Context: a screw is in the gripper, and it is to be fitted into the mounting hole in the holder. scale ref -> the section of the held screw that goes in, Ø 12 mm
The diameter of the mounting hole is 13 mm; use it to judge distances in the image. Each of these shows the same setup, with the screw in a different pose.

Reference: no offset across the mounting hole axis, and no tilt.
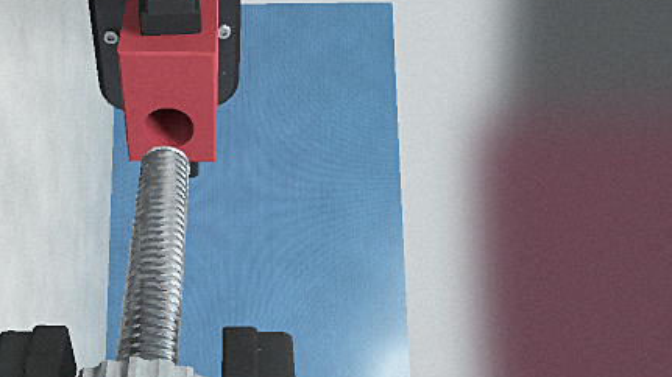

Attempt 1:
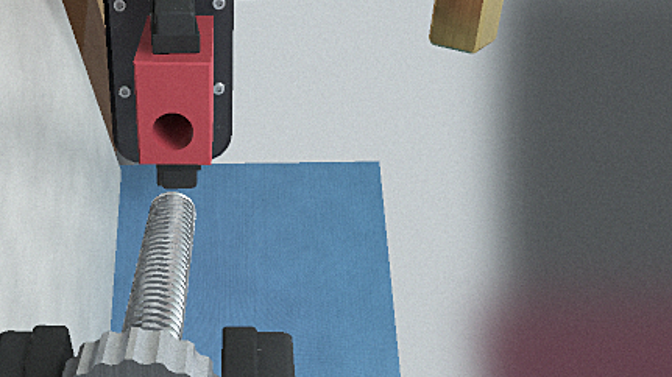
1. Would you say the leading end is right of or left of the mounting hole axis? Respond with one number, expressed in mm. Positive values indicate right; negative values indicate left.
3
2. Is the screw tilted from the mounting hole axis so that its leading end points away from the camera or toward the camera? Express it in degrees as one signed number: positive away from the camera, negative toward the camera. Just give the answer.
1.4
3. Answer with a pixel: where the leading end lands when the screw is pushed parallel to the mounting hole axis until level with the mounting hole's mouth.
(183, 126)

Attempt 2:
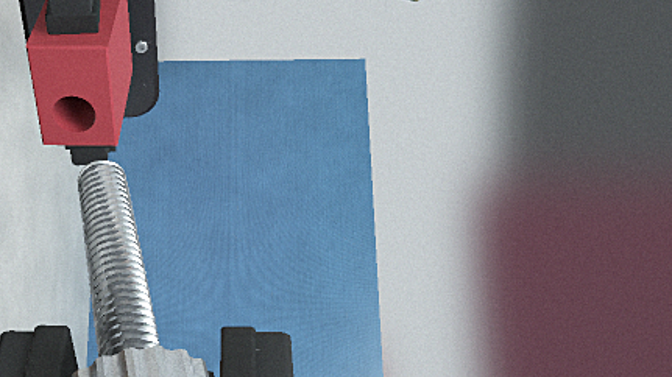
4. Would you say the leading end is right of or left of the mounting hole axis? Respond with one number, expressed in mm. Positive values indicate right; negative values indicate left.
11
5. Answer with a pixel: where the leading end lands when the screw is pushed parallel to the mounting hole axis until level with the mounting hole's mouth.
(122, 80)

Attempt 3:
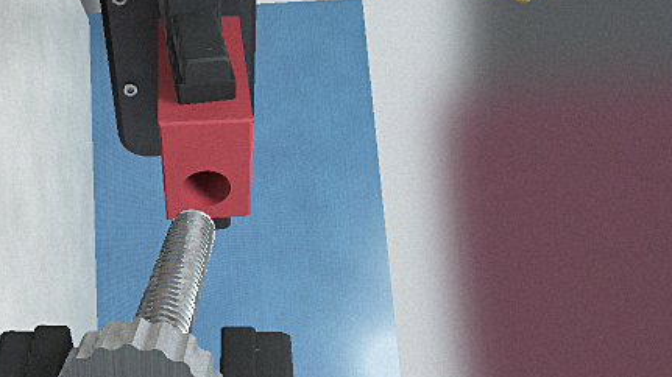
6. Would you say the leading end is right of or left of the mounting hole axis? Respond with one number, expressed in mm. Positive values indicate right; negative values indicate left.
-4
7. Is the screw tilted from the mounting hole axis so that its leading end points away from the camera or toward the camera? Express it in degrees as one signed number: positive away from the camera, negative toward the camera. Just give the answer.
22.0
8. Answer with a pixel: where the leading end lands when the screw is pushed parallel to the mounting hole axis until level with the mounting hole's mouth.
(191, 197)

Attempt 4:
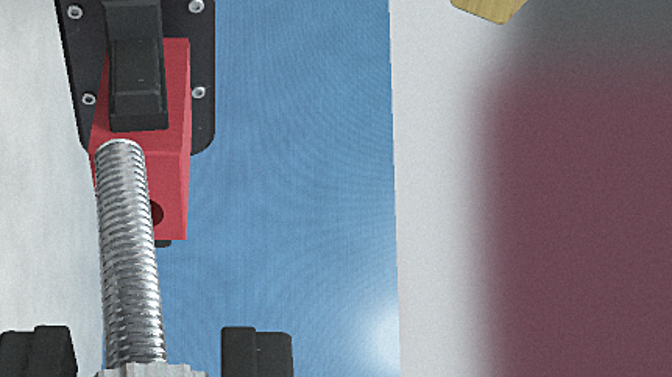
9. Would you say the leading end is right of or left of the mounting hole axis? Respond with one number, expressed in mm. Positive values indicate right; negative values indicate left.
-7
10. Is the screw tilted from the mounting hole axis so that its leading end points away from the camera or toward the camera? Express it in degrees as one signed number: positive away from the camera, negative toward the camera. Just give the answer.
1.8
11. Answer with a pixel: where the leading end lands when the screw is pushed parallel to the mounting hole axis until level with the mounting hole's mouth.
(121, 141)

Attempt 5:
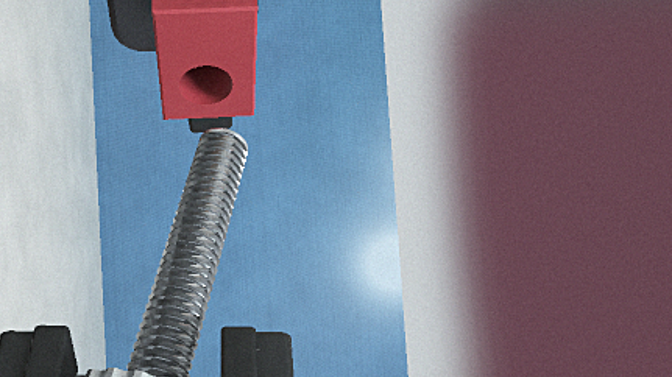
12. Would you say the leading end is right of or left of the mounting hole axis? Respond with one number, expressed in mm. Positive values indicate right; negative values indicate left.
3
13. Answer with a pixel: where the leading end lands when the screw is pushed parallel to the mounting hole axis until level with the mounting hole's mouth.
(220, 98)
